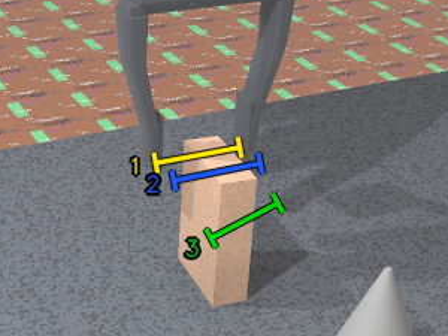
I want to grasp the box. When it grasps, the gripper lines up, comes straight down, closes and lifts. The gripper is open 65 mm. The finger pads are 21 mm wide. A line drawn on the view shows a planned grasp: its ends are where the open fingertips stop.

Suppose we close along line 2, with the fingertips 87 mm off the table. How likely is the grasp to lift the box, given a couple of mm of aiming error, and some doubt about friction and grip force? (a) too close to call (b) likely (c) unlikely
b
